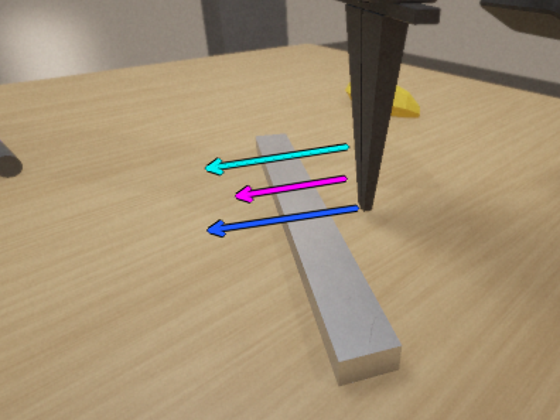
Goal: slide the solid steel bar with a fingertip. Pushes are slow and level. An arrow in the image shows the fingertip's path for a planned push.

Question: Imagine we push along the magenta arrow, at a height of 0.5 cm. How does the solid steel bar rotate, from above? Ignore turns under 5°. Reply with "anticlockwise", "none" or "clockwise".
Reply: anticlockwise
